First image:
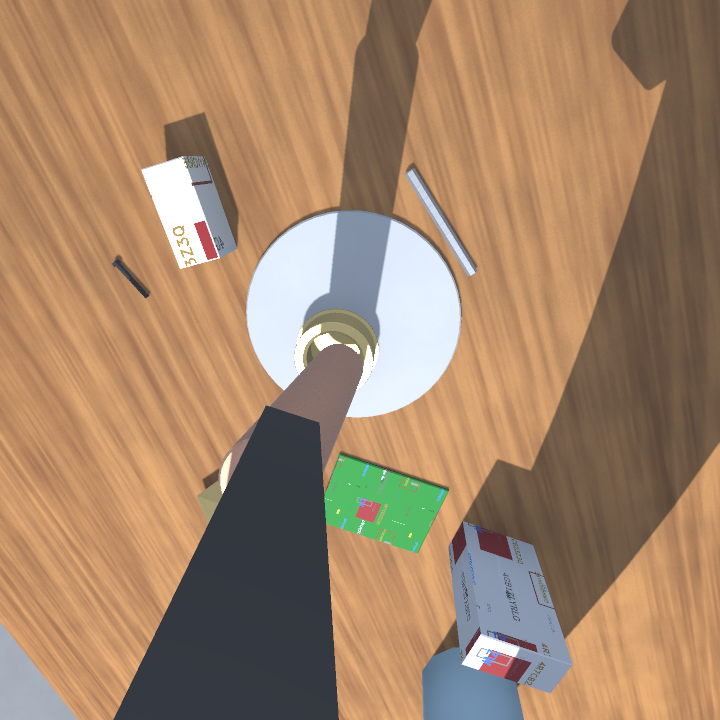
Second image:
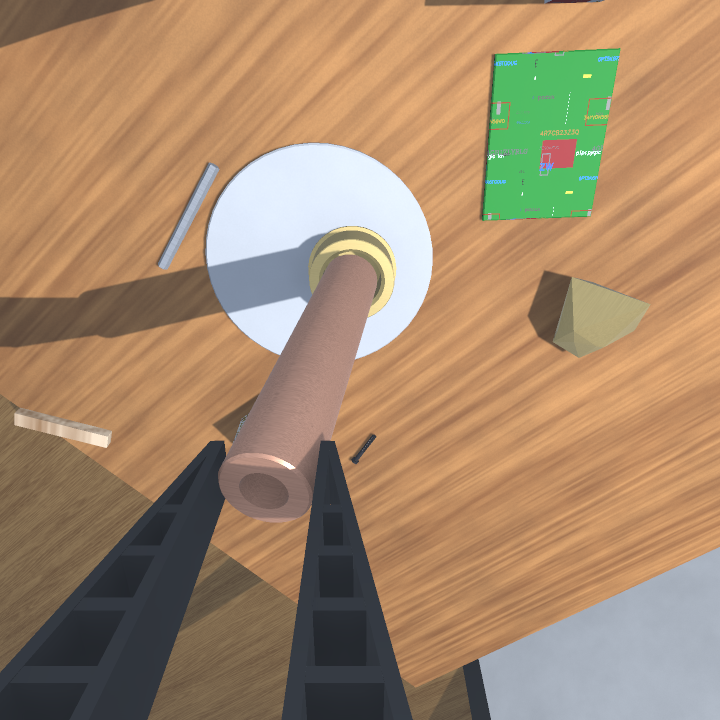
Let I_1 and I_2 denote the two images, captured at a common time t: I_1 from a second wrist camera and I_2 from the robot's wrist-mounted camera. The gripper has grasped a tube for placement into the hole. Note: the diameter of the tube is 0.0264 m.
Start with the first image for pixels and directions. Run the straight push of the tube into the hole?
Not yet. Tilt the tube's rear end 4 deg right and 9 deg away from the camera, pivoting on its leading end. Shift the tube 3.9 mm left. Then push it straight in.
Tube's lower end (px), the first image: [338, 368]
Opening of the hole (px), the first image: [333, 360]
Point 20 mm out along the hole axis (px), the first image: [328, 374]
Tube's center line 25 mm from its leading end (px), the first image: [331, 379]
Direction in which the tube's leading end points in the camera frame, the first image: [0.10, -0.21, 0.97]
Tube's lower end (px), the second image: [350, 279]
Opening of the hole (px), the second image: [351, 281]
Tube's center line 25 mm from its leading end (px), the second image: [341, 302]
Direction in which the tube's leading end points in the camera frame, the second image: [0.15, -0.54, 0.83]
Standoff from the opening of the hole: 8.2 mm
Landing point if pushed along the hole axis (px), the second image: [351, 274]
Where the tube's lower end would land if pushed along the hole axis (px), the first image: [340, 362]
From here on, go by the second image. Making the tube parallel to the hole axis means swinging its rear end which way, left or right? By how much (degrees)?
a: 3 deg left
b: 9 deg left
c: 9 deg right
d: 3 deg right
c
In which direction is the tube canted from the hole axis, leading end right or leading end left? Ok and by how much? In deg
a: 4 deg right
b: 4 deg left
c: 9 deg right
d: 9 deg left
c
